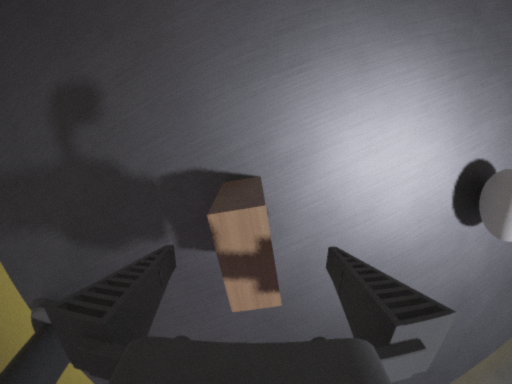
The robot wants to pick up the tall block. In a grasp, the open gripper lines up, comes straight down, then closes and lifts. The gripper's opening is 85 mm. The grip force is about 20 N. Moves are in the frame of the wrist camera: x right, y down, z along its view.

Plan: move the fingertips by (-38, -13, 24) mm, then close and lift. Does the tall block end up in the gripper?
No

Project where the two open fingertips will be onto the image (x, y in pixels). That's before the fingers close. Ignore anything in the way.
(132, 226) and (258, 229)

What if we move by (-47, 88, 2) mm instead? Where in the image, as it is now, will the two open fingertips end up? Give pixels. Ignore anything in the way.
(125, 366) and (244, 380)

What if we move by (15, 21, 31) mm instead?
(211, 275) and (334, 274)

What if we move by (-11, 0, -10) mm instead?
(149, 259) and (310, 262)
